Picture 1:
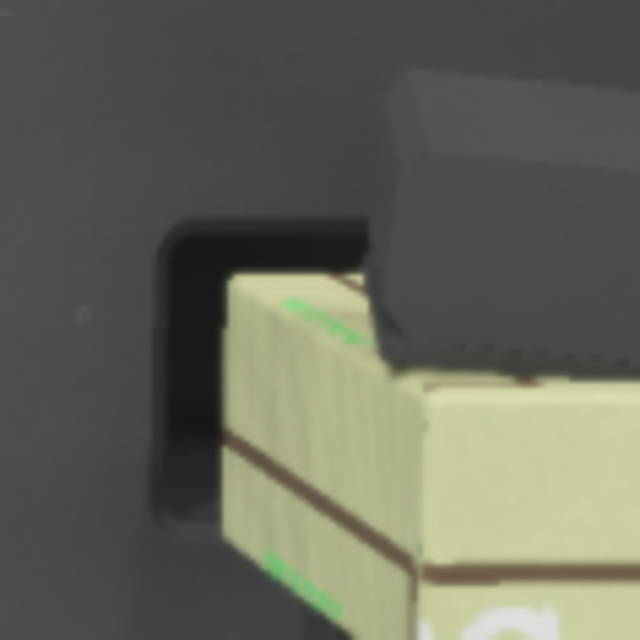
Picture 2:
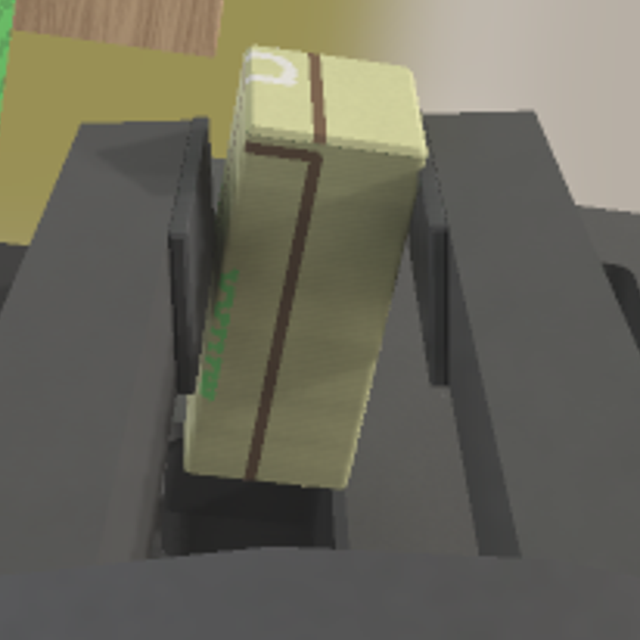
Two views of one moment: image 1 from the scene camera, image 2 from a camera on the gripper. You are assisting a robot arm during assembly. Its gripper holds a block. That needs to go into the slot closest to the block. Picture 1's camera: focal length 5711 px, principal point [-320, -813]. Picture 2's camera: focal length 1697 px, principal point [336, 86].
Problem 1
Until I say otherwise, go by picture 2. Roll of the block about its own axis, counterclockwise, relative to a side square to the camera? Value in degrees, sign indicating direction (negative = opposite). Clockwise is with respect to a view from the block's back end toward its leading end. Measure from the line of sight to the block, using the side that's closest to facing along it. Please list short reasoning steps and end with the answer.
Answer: Across its leading end, its midline runs from [190, 422] to [336, 438]
Square to the camera, that would run from [191, 415] to [336, 445]
So it's rolled about 8° counterclockwise
Answer: 8
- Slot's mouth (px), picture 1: [310, 380]
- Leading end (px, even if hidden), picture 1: [351, 405]
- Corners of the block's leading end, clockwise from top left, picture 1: [234, 282], [474, 281], [468, 528], [228, 531]
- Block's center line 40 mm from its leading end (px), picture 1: [557, 535]
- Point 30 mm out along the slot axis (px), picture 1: [453, 470]
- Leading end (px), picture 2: [264, 430]
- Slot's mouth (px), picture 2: [250, 494]
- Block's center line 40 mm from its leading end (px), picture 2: [330, 114]
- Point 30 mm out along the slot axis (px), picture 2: [296, 274]
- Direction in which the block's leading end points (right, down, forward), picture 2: [-0.18, 0.86, 0.47]
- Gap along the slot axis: 9.1 mm
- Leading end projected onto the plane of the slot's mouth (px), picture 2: [250, 494]
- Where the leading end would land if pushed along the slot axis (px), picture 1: [310, 380]
